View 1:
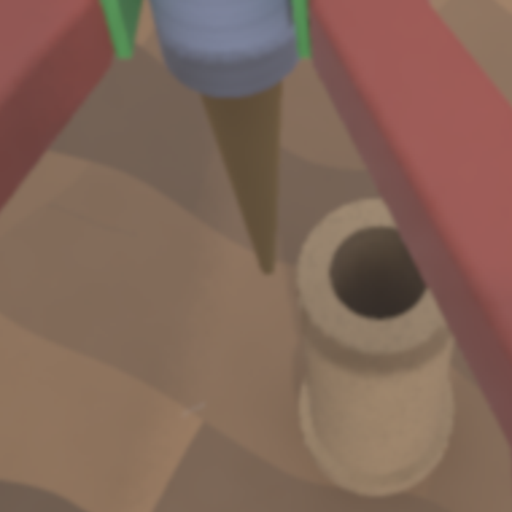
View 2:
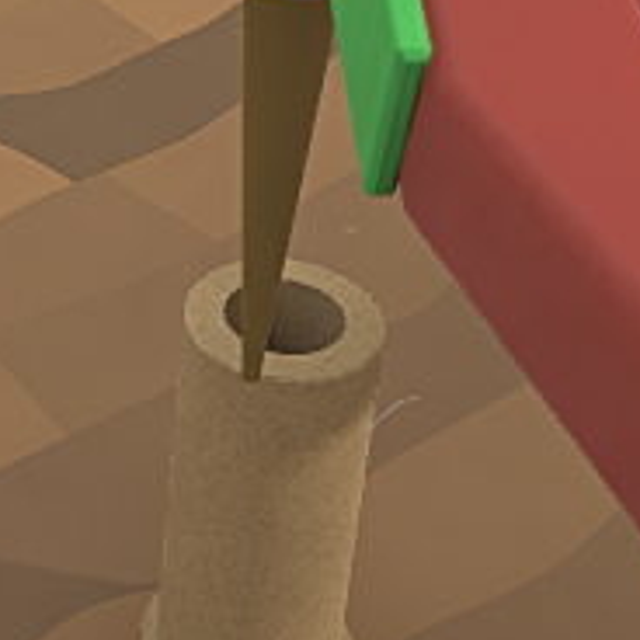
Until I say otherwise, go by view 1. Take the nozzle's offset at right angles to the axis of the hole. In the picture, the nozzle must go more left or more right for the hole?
More right
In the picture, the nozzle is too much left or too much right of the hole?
Too much left
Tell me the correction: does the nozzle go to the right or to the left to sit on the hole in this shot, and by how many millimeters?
To the right, 15.2 millimeters
